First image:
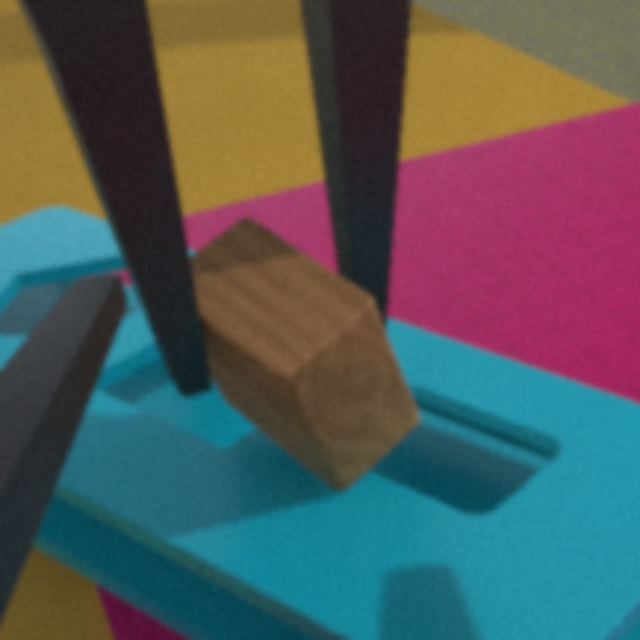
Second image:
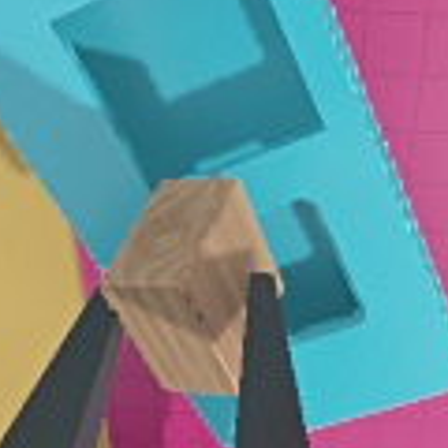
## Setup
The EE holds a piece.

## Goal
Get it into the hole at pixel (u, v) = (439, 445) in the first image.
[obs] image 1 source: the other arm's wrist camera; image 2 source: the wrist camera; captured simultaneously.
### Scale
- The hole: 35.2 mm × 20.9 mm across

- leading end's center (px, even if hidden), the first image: (321, 409)
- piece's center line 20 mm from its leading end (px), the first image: (283, 334)
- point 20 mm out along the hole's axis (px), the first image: (427, 344)
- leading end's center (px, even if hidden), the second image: (225, 236)
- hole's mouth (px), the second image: (295, 276)
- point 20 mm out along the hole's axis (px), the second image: (292, 329)
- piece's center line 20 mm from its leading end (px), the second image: (191, 303)
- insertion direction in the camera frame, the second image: [0.03, -0.59, 0.81]
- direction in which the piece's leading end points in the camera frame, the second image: [0.28, -0.73, 0.62]
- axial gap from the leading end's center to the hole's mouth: 5.5 mm
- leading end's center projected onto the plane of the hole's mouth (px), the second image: (227, 223)
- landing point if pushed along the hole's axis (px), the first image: (325, 435)
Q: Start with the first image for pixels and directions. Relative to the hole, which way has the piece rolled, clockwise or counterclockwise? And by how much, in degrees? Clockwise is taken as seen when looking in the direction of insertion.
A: 9° clockwise
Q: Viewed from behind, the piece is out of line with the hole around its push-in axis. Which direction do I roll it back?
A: Counterclockwise
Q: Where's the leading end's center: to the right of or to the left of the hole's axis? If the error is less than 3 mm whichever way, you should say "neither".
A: left
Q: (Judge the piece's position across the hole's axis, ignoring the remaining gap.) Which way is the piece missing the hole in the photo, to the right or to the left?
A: It's missing it to the left.
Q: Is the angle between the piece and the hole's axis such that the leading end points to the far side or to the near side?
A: far side
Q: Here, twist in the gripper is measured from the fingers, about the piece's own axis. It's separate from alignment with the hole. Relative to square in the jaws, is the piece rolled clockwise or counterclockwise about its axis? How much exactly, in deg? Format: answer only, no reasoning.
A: 16° counterclockwise
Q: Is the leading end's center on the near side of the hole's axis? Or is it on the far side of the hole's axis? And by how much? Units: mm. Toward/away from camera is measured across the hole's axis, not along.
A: 8.3 mm to the far side
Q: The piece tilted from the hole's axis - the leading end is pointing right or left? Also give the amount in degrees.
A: 10° right
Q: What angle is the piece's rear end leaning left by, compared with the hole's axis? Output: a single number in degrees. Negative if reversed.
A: 10
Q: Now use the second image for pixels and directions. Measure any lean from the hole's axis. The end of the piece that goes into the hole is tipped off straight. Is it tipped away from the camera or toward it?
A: toward
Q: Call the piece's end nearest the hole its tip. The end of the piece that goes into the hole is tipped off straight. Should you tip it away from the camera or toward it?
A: away
